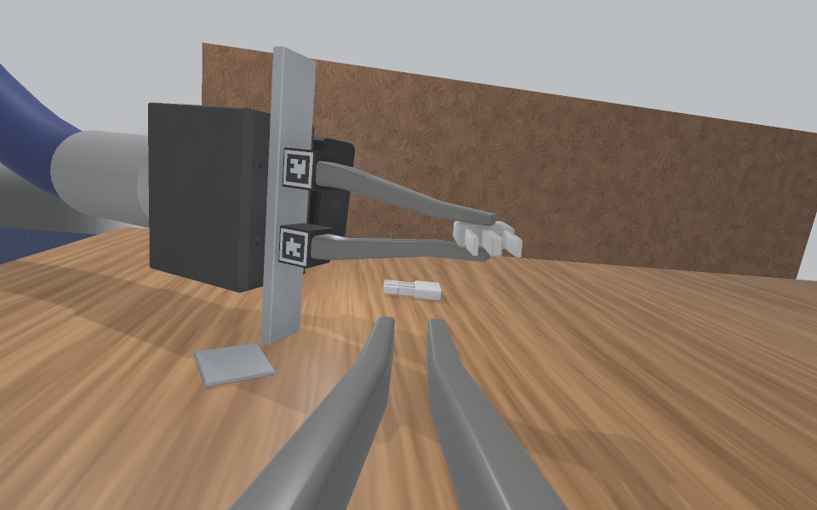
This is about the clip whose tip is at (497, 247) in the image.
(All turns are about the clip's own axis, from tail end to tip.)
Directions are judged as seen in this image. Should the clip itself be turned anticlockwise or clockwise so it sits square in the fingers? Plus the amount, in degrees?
4.3° clockwise
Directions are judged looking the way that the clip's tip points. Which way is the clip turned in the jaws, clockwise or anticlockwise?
clockwise
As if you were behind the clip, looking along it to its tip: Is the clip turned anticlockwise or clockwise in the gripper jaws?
clockwise
